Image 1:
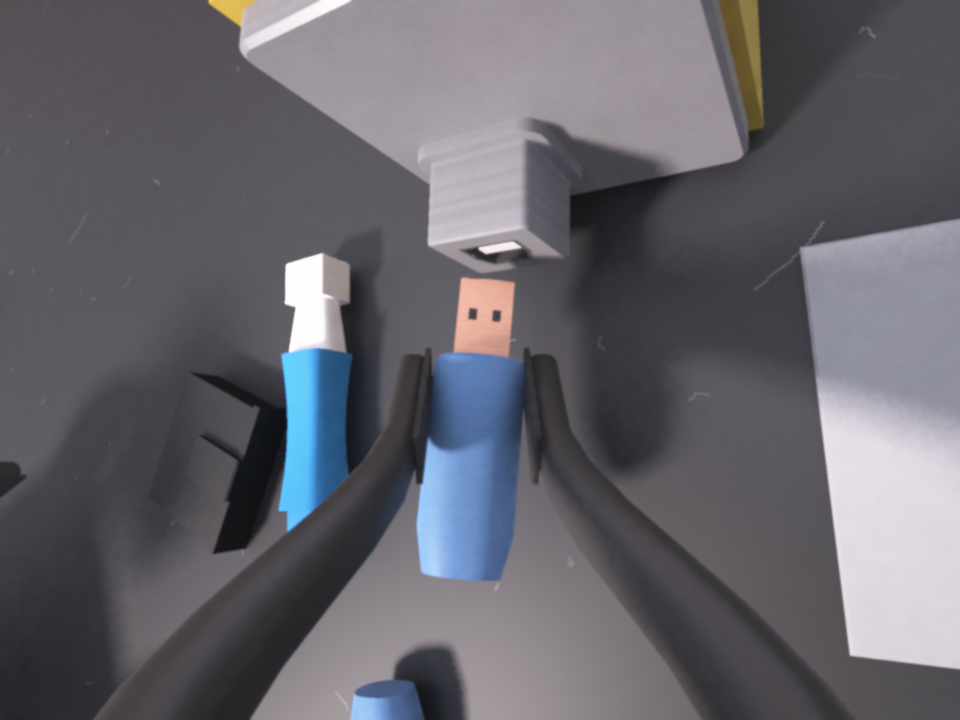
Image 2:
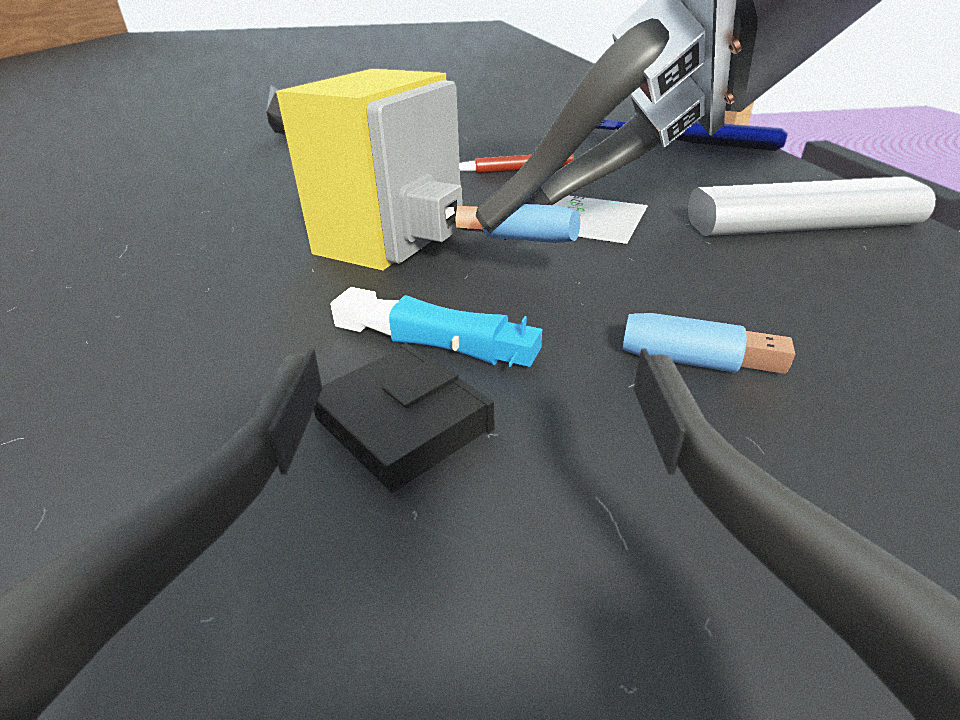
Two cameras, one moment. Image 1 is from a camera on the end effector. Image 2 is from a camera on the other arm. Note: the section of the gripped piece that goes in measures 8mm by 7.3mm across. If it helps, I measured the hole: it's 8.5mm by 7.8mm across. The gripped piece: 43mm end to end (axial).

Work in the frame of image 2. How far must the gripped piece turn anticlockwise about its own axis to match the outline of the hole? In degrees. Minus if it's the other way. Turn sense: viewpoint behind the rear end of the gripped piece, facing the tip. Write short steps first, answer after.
Across its tip, its midline runs from (459, 228) to (462, 208)
Matched to the hole, that would run from (462, 228) to (459, 208)
So it's rolled about 30° clockwise
So: 30
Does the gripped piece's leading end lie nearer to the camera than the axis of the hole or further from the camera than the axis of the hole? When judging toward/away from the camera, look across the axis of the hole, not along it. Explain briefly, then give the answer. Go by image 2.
Image 2: tip at (461, 218), hole at (451, 213)
Image 1: tip at (487, 287), hole at (500, 253)
Let g be the gap along the axis, d the offset away from image 2's camera, and s the offset downward in image 2
s ≈ 1.1 mm
In image 2 it looks 3.5 mm out along the axis: 0.88 g + 0.48 d = 3.5
In image 1 it looks -1.9 mm across the axis (right is positive): 1.0 d + 0.09 s = -1.9
Solving: g = 5.1 mm, d = -2.0 mm
So: Nearer
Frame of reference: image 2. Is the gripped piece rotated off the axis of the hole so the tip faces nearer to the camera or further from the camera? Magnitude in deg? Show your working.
If it were straight, the gripped piece would be seen about 62° from end-on
It's seen about 59° from end-on
Its rear end leans 62 - 59 = 3° nearer to the camera, so its tip points further from the camera
So: Further, 3°
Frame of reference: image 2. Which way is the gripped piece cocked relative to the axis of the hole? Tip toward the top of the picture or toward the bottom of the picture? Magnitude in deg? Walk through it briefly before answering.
Tip at (461, 218)
30 mm back along its center line: (538, 223)
If it were straight, that would be at (539, 232)
The difference has a component of 8.6 px toward the top of the picture
At about 3.09 px/mm, that's 8.6 / 3.09 = 2.8 mm
Its rear end leans asin(2.8 / 30) = 5° that way, so its tip points toward the bottom of the picture
So: Down, 5°
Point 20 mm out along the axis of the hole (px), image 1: (497, 381)
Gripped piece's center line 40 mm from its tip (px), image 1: (463, 555)
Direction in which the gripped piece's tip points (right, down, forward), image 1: [0.09, -0.97, 0.23]
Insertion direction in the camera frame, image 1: [0.02, -0.99, 0.15]
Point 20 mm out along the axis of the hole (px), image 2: (501, 222)
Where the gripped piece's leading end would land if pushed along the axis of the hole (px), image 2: (448, 216)
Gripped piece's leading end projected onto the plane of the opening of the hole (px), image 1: (488, 255)
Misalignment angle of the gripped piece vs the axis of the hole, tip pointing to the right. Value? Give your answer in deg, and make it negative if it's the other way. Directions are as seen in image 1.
4
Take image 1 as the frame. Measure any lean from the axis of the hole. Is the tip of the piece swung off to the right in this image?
Yes.
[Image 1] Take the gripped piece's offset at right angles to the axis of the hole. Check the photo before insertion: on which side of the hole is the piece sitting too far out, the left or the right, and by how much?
The left, 1.9 mm
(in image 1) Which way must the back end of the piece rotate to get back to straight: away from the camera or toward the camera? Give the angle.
Away from the camera, 5°
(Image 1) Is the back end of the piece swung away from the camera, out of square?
No
